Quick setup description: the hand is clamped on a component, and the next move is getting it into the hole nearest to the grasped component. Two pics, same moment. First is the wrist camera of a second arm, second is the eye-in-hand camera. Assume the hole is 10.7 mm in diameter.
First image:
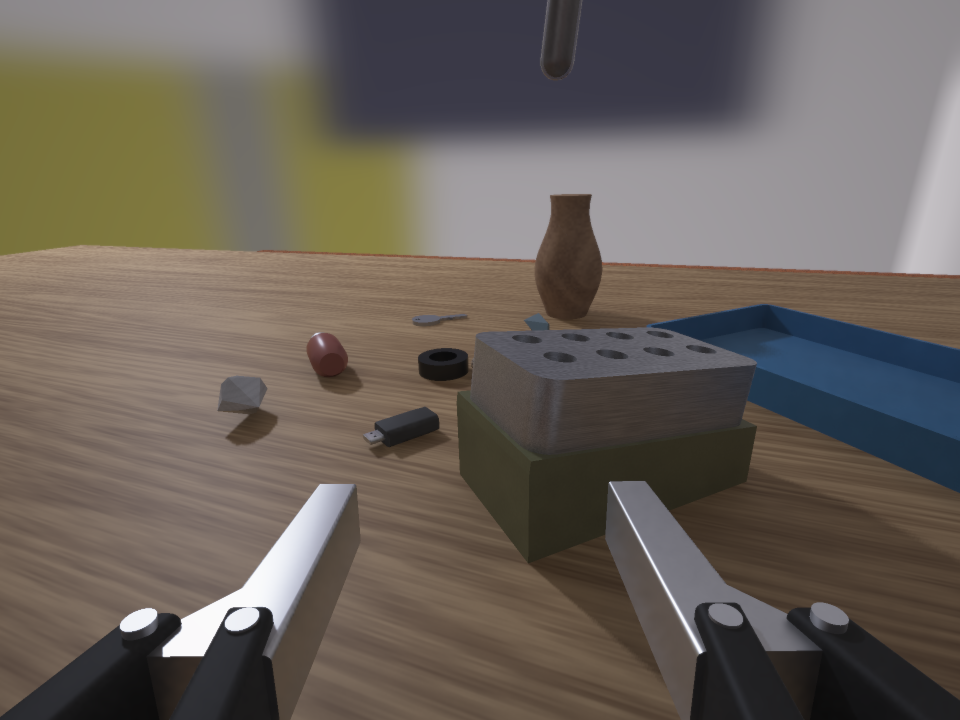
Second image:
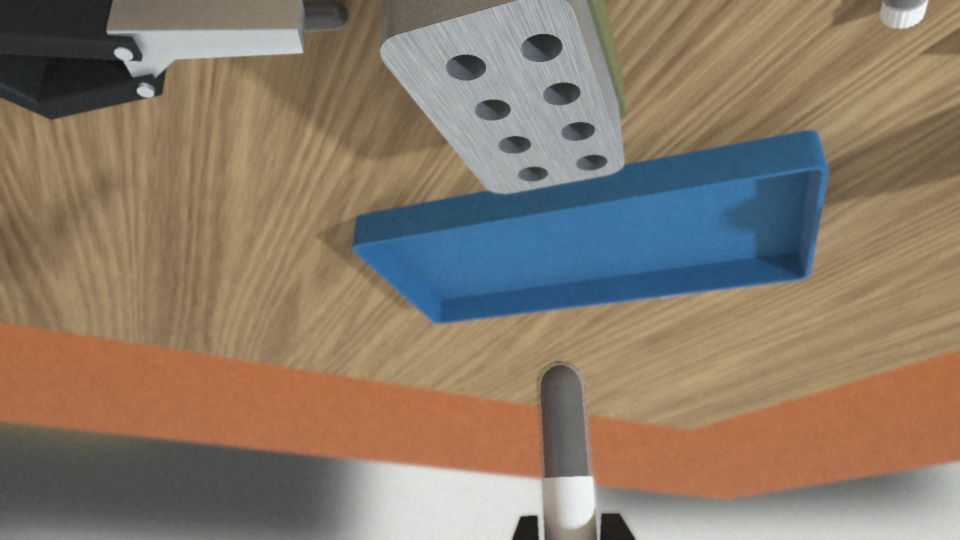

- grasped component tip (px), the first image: (554, 79)
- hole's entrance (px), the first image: (527, 339)
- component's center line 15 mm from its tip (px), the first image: (562, 22)
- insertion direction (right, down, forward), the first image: [-0.09, 0.95, 0.30]
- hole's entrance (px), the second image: (541, 48)
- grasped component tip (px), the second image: (559, 361)
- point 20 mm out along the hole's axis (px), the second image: (545, 115)
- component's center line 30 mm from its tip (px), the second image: (569, 516)
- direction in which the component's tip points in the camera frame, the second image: [-0.03, -0.94, 0.34]
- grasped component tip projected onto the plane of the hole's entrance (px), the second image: (539, 44)
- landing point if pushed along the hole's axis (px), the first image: (523, 339)
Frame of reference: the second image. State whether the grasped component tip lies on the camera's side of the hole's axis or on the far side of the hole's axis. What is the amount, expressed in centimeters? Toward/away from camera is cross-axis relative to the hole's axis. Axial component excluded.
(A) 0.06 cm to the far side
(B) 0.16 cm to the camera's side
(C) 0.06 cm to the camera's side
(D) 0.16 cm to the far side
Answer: B
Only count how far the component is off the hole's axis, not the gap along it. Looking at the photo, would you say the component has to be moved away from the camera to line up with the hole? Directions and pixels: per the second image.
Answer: Yes
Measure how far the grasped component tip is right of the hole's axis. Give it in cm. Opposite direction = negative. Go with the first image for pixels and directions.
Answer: -0.13
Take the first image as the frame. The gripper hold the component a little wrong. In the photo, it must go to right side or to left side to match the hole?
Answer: Right side
